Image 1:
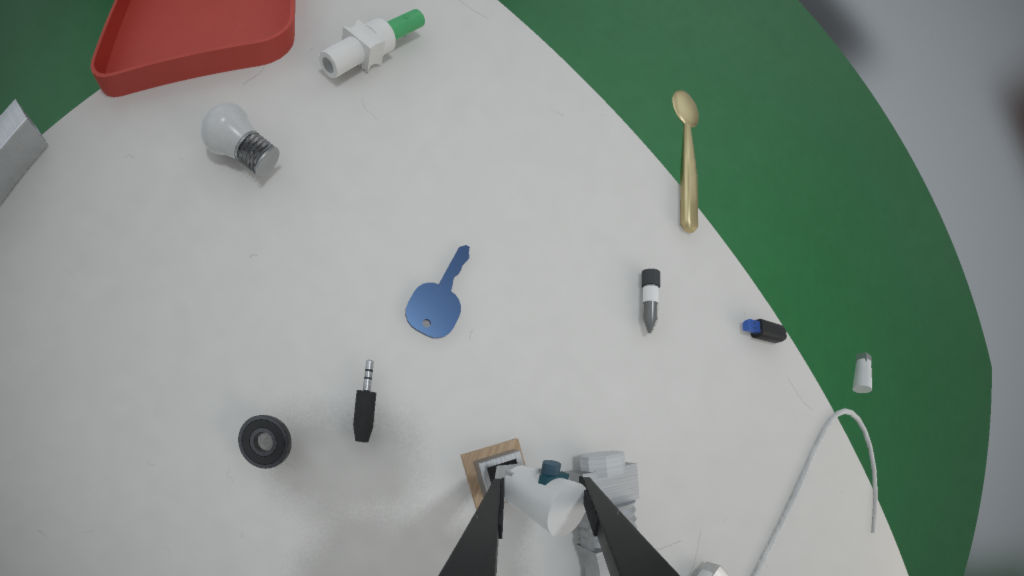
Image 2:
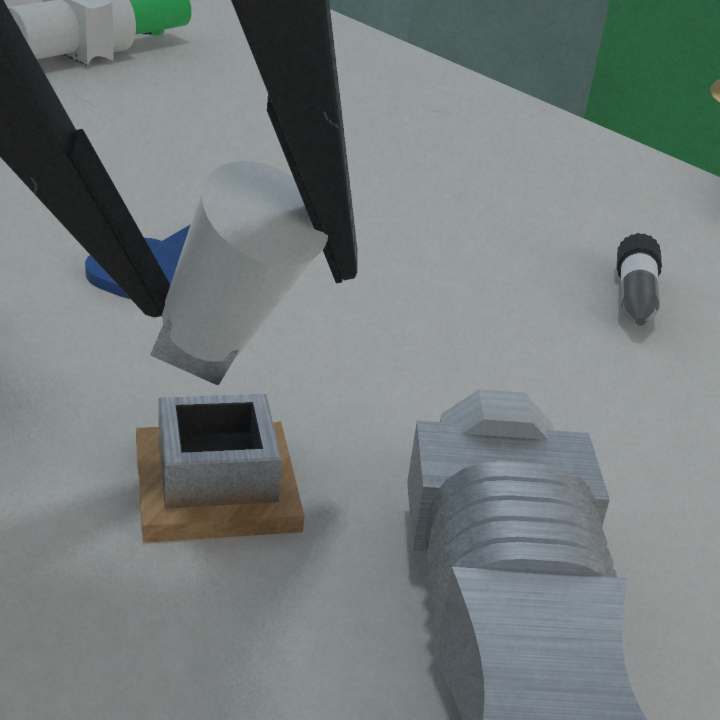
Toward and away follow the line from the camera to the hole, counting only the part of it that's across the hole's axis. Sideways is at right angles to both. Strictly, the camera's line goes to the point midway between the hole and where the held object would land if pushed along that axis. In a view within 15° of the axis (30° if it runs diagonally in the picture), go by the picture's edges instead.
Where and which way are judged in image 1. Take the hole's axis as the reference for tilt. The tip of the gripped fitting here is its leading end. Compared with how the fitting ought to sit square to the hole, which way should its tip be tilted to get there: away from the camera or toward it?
Away from the camera
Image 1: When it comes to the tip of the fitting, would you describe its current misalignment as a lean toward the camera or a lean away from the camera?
Toward
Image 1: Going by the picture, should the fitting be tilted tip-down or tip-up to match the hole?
tip-down
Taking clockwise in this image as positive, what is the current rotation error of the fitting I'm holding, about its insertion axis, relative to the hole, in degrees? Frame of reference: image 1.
+18°
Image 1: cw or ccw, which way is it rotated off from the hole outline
cw
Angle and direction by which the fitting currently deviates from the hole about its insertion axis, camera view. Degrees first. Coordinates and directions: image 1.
18° clockwise
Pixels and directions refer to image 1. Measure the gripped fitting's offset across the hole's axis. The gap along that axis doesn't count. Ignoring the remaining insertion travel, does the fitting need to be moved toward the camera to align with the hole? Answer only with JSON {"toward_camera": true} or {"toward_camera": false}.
{"toward_camera": false}
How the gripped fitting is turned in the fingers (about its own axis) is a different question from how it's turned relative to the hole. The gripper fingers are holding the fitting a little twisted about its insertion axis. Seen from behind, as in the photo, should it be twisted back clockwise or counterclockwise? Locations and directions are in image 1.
Counterclockwise
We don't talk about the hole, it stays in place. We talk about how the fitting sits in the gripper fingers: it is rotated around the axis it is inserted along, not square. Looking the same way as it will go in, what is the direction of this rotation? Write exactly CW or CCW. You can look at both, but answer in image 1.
CW
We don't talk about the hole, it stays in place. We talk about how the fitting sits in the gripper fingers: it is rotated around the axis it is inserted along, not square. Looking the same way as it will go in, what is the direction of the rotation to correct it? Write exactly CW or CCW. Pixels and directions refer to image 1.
CCW
